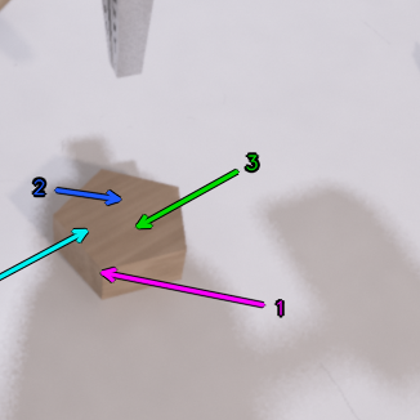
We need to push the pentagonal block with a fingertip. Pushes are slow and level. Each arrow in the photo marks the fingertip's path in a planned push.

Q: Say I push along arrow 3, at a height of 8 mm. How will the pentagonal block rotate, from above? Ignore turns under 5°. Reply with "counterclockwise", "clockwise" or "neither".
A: neither
